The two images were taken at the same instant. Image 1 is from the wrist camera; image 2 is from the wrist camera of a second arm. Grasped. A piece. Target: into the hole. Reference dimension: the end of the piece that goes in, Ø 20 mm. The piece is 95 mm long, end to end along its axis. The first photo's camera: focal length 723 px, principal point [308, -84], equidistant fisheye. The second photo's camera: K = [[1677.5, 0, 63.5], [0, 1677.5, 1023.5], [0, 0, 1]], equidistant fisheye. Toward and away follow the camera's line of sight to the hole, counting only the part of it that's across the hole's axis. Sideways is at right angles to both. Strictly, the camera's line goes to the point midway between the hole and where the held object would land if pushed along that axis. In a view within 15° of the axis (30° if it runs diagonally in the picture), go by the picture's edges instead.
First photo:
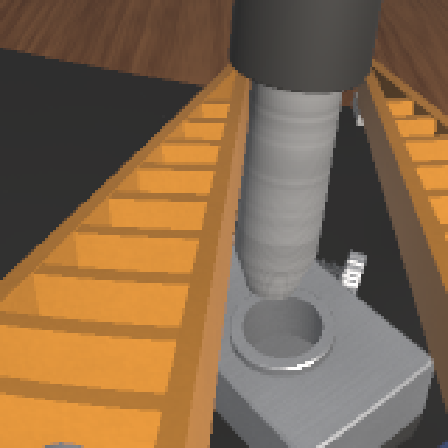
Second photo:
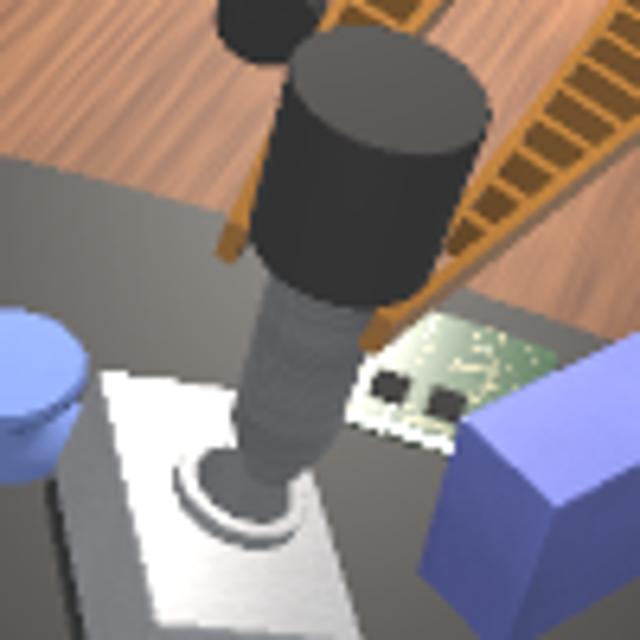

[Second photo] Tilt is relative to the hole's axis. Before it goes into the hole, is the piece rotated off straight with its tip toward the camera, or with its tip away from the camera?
It's rotated with its tip away from the camera.
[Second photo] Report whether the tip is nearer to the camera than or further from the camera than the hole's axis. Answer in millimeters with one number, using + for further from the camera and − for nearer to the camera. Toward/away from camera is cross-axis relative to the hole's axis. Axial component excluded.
-4.5
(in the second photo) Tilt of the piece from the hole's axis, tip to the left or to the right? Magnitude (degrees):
Right, 7.9°
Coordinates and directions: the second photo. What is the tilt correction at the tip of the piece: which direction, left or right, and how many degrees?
Left, 7.9°
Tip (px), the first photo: [271, 284]
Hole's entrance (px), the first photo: [282, 325]
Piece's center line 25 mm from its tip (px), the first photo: [281, 203]
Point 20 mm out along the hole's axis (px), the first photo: [281, 279]
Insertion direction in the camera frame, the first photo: [-0.01, 0.92, 0.39]
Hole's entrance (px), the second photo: [244, 484]
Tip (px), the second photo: [271, 460]
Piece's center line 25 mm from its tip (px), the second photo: [298, 377]
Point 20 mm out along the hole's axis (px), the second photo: [283, 416]
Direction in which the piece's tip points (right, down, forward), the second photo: [-0.08, 0.31, 0.95]
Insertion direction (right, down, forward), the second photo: [-0.30, 0.41, 0.86]
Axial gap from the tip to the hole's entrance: 12.6 mm
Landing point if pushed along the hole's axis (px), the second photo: [246, 503]
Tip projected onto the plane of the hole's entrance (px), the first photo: [272, 313]
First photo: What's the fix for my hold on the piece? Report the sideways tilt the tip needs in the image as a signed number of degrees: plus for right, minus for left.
7.1°
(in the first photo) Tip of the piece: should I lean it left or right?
Right.
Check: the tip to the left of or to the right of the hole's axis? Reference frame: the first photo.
Left
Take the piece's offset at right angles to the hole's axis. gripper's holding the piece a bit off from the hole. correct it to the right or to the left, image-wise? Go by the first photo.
to the right
